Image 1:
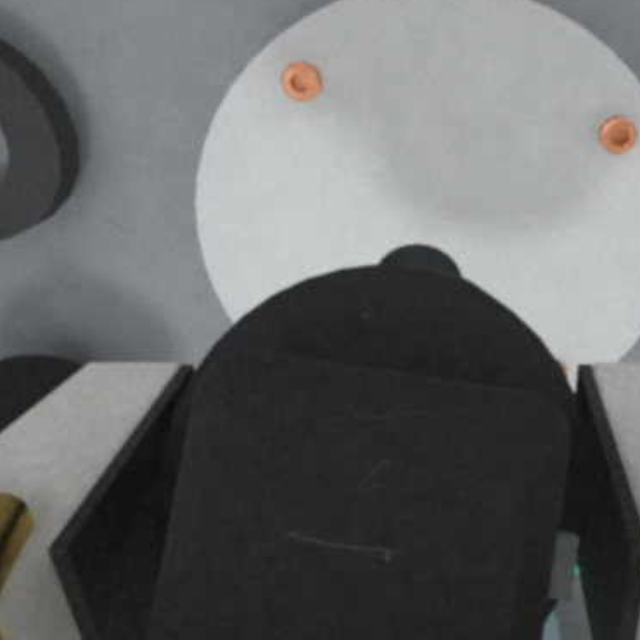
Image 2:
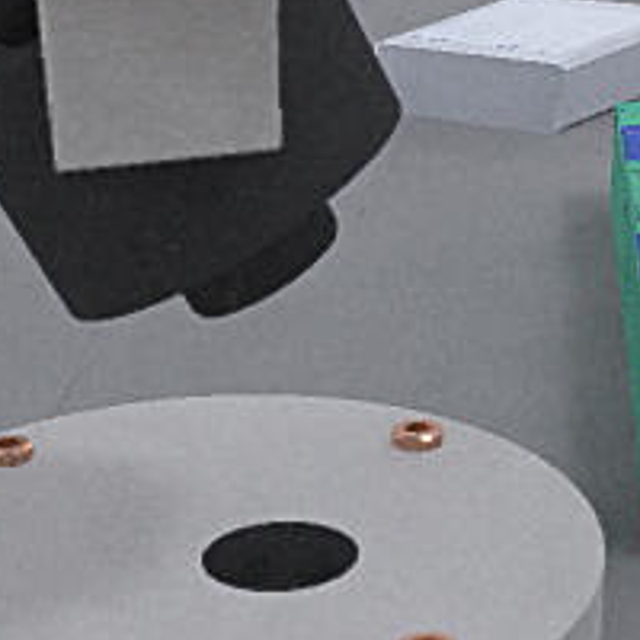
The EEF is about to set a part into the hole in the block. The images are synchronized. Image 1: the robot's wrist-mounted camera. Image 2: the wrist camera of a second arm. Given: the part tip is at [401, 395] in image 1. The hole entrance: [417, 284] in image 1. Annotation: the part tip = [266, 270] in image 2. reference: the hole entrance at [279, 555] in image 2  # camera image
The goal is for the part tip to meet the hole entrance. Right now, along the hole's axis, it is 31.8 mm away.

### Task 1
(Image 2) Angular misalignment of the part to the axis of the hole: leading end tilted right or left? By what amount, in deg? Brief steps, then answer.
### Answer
Leading end at [266, 270]
10 mm back along its center line: [217, 184]
If it were straight, that would be at [261, 169]
The difference has a component of 45.6 px left
At about 10.21 px/mm, that's 45.6 / 10.21 = 4.5 mm
Its back end leans asin(4.5 / 10) = 27° that way, so its leading end points right
Answer: Right, 27 degrees
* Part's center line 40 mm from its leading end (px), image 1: [368, 524]
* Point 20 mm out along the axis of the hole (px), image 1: [408, 346]
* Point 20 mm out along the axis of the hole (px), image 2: [271, 382]
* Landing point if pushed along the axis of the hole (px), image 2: [281, 555]
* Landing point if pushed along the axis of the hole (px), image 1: [417, 285]
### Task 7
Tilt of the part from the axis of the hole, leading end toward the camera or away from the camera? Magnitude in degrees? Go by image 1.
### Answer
Away, 26 degrees
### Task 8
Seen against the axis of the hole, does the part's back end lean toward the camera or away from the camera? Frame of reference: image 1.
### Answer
Toward
